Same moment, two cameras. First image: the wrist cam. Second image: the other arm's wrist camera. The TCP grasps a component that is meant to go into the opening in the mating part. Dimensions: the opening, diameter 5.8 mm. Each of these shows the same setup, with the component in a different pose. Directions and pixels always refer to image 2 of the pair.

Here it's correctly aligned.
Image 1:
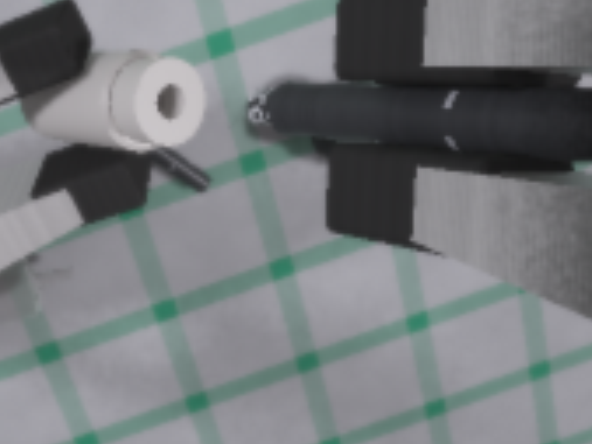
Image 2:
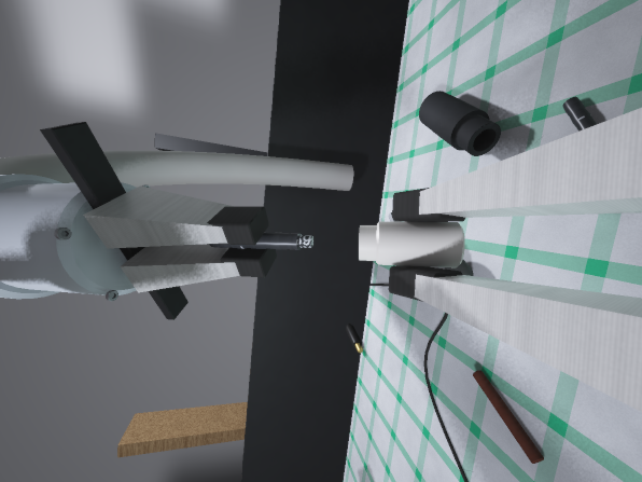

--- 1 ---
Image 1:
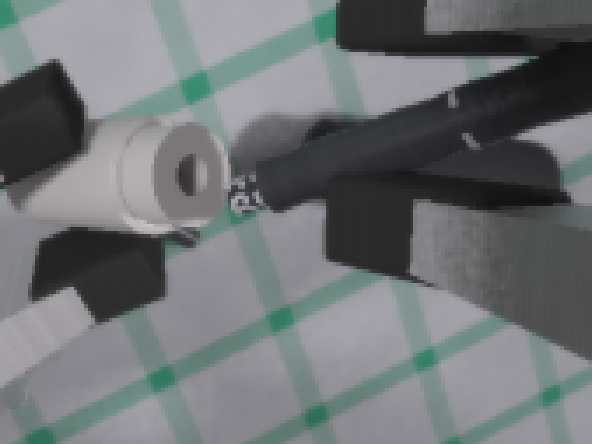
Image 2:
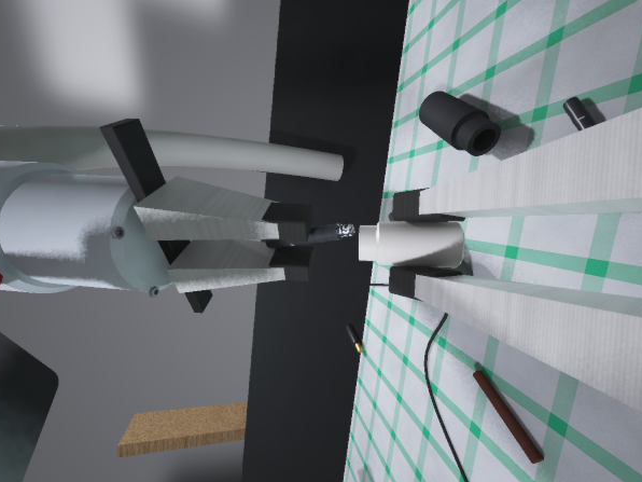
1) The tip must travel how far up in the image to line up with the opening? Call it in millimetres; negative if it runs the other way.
-5.4
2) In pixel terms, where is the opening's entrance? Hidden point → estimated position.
(359, 242)
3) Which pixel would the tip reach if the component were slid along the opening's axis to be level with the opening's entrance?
(360, 229)
